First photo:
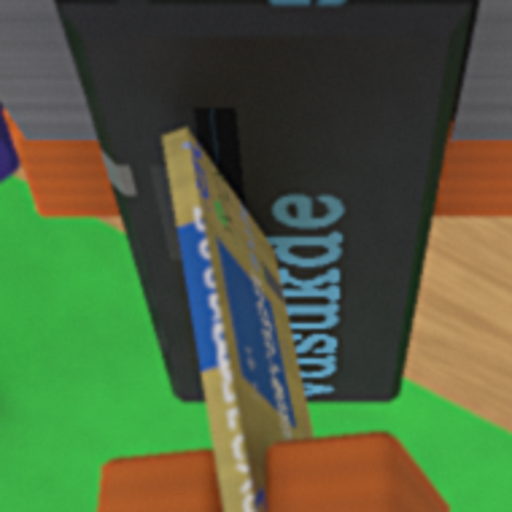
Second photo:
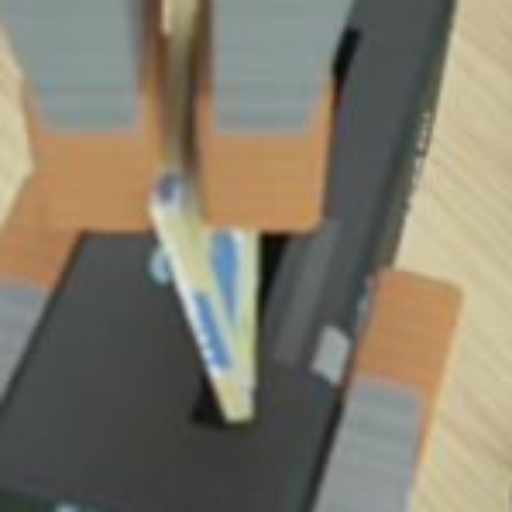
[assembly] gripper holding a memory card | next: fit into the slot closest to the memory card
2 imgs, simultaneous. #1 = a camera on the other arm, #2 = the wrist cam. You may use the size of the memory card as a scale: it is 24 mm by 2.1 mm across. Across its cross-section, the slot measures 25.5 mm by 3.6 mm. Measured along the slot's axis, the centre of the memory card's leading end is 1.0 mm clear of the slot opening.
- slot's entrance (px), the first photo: [224, 189]
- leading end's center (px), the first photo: [223, 196]
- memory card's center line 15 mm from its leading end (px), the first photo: [252, 349]
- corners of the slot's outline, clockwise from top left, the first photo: [191, 107], [235, 107], [250, 255], [214, 255]
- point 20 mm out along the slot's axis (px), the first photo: [214, 400]
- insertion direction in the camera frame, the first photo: [0.00, -0.86, 0.52]
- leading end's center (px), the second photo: [244, 311]
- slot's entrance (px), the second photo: [244, 315]
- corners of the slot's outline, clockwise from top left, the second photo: [264, 210], [297, 218], [222, 432], [185, 421]
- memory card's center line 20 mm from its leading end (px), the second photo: [203, 183]
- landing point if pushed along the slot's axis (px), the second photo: [243, 317]
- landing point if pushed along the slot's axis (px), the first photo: [223, 187]
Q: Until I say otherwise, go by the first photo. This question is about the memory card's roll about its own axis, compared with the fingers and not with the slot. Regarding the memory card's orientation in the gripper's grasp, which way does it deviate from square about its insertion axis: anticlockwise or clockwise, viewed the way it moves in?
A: Clockwise
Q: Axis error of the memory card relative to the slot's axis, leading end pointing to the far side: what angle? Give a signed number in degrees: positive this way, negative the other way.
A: +1
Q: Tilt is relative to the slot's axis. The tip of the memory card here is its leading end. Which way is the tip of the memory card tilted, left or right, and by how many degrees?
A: Left, 12 degrees
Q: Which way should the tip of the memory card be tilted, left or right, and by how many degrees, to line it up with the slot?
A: Right, 12 degrees
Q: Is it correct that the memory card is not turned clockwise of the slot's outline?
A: Yes
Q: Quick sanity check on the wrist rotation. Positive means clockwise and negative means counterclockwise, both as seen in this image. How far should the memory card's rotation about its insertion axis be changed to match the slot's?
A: 16°
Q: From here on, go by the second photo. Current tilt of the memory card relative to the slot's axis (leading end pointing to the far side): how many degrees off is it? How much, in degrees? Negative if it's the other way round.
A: -3
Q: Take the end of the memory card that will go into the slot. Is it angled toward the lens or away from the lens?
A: Toward the lens
